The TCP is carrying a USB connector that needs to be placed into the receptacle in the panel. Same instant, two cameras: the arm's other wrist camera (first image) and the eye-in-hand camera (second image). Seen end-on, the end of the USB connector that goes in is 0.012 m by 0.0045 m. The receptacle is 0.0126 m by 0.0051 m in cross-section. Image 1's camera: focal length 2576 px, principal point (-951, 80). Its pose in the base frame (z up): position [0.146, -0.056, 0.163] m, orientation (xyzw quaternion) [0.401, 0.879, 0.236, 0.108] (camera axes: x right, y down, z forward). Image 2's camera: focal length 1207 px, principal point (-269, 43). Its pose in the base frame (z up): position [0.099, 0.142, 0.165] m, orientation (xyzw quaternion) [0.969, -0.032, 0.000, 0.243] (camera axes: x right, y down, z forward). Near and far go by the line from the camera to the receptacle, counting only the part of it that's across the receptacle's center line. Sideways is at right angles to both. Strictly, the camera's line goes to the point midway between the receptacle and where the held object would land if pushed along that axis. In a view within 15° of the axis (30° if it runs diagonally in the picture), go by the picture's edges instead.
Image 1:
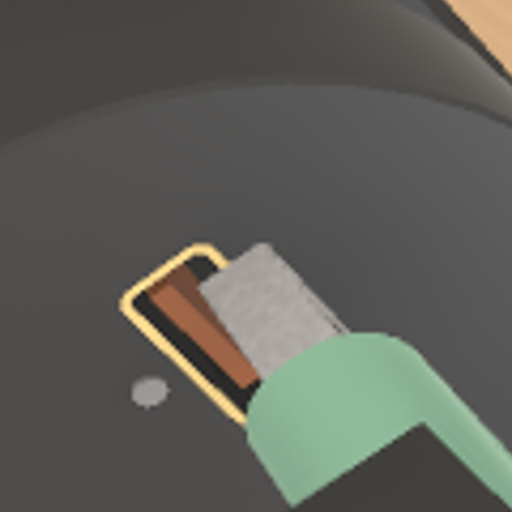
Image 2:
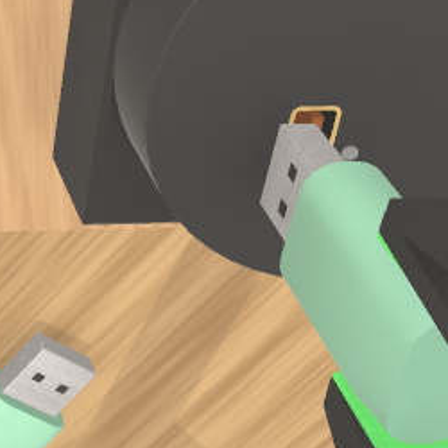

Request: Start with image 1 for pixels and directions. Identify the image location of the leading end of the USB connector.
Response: (286, 322)
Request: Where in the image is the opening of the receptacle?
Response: (224, 336)
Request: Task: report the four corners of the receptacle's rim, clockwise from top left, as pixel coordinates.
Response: (126, 301), (200, 248), (321, 370), (248, 419)
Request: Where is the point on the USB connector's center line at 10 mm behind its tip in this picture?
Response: (363, 426)
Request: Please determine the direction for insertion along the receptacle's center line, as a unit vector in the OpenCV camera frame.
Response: [0.00, -0.50, 0.87]
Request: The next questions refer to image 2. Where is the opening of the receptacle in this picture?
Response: (306, 153)
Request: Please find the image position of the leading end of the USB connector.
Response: (287, 163)
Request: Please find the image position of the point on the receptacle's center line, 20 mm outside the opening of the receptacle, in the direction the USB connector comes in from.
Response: (384, 252)
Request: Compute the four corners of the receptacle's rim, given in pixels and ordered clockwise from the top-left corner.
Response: (296, 110), (337, 109), (316, 194), (276, 195)
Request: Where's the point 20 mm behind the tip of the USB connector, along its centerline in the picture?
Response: (360, 268)
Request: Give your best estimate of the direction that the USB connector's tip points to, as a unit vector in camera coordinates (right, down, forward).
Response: [0.00, -0.48, 0.88]
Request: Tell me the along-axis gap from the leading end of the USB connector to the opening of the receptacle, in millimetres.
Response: 2.1
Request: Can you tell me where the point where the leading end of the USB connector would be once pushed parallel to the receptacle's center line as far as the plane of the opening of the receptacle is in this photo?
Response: (280, 154)
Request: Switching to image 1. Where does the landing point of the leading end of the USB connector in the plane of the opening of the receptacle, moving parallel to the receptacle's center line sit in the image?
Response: (271, 302)
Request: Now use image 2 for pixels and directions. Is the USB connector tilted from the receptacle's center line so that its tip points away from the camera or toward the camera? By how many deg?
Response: 0°
